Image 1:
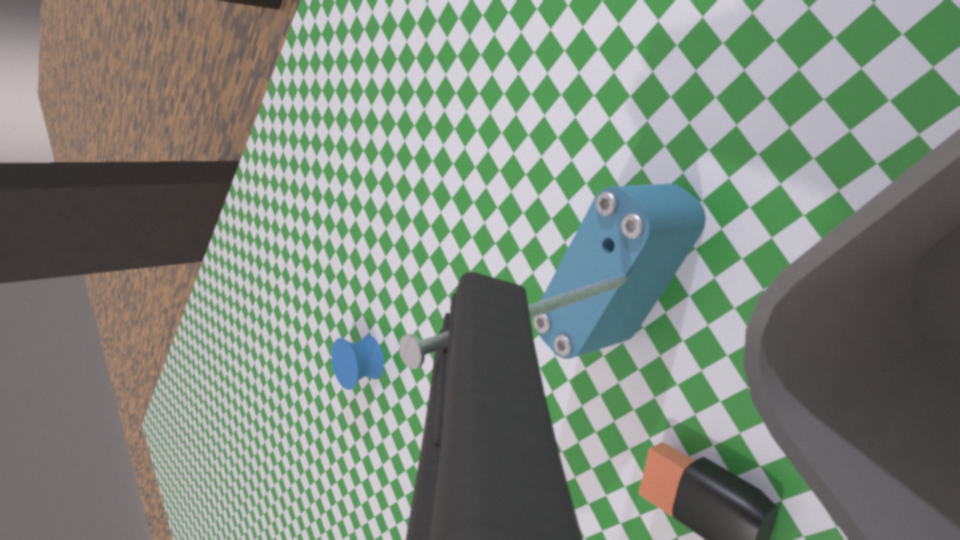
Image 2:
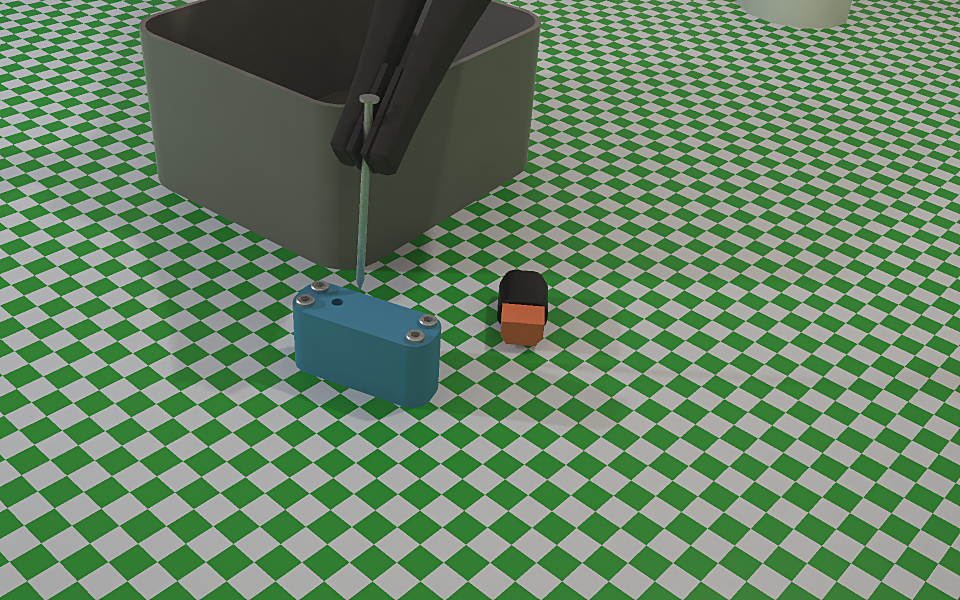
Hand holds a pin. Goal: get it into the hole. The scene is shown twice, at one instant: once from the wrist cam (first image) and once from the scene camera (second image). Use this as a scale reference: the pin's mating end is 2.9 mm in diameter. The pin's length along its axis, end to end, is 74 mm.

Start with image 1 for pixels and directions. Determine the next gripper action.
Swing the pin's back end 4° up in the image and 3° away from the camera, pivoting on its tip. Shift the pin 10 mm up in the image and 4 mm away from the camera. Then guide it straight in.
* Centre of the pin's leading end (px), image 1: [627, 278]
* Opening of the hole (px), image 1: [608, 245]
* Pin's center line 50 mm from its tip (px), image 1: [497, 322]
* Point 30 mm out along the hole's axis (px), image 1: [530, 257]
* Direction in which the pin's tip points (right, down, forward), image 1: [0.71, -0.18, 0.68]
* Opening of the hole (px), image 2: [337, 302]
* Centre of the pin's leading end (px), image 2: [359, 290]
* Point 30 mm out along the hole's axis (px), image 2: [336, 230]
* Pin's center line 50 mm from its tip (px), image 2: [366, 164]
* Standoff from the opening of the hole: 0 mm
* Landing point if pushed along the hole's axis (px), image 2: [359, 290]
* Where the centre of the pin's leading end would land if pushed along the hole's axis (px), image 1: [627, 278]
